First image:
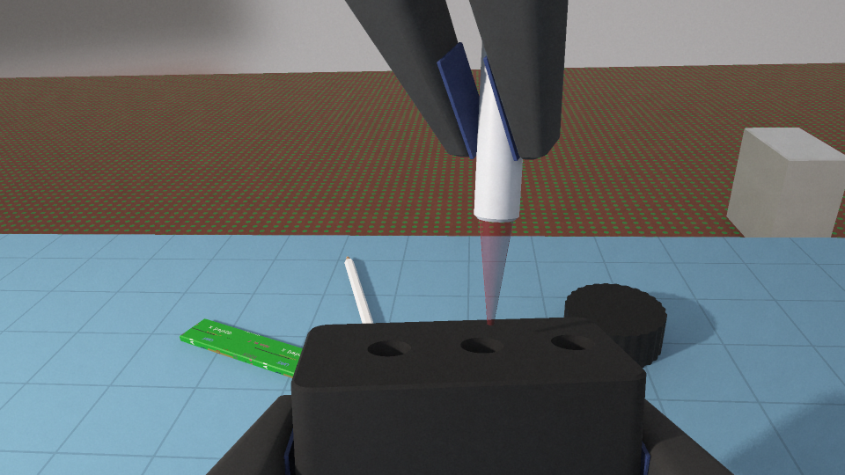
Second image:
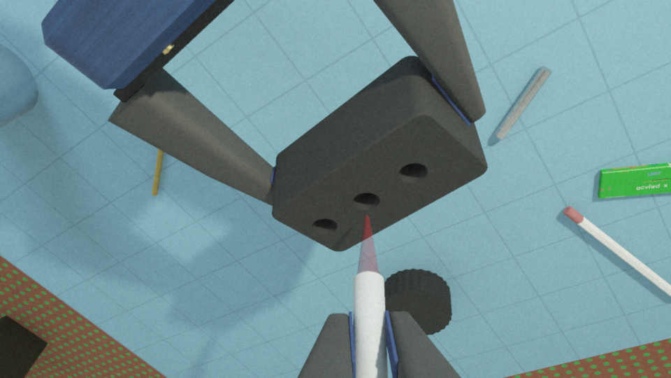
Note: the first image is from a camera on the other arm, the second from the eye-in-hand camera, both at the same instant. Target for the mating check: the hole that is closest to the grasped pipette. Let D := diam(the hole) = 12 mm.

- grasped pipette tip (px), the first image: [490, 324]
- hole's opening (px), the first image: [481, 345]
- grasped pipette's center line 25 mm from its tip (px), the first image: [495, 238]
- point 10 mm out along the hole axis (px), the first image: [482, 310]
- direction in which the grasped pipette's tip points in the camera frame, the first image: [-0.03, 0.97, 0.22]
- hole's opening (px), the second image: [366, 201]
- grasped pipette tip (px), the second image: [367, 216]
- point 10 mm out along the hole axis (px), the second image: [367, 219]
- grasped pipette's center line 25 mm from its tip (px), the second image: [368, 265]
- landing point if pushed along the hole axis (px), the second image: [366, 207]
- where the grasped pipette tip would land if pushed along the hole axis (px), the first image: [490, 340]
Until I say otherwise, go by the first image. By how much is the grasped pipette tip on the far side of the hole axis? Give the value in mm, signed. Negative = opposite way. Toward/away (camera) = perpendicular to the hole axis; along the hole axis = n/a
4
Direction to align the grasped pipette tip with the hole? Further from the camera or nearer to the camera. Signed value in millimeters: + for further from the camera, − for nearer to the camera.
-4
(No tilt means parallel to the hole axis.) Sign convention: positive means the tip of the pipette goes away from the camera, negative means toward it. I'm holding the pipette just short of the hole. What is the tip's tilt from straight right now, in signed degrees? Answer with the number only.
2
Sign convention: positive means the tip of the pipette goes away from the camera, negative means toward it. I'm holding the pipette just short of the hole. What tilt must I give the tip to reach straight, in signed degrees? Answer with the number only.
-2
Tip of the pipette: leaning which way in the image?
Left
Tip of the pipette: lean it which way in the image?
Right
